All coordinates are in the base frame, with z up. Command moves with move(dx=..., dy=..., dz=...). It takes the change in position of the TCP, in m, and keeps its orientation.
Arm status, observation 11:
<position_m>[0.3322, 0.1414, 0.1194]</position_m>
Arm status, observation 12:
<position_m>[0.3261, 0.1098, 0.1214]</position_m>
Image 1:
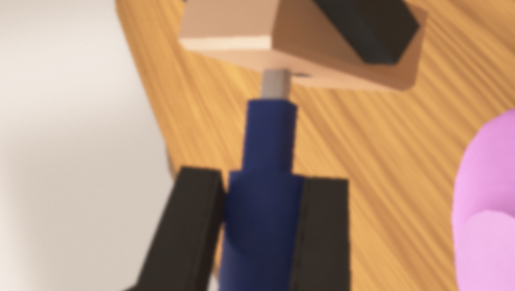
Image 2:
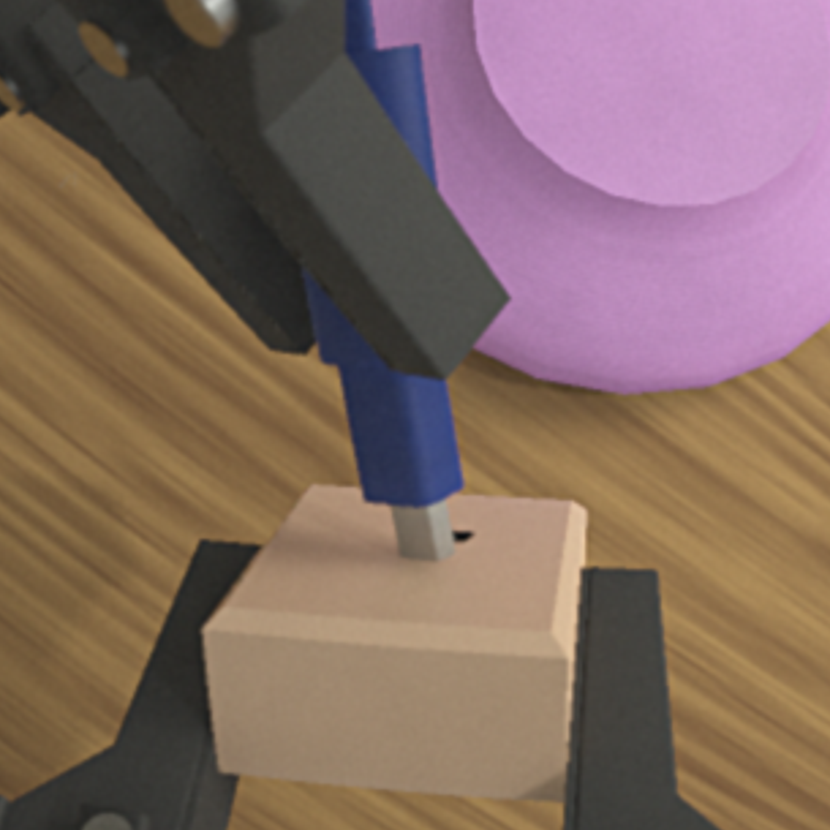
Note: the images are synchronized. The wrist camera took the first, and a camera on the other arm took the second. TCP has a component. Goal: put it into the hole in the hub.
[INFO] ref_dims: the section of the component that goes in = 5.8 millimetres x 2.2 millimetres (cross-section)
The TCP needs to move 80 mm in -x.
move(dx=-0.0800, dy=0.0000, dz=0.0000)
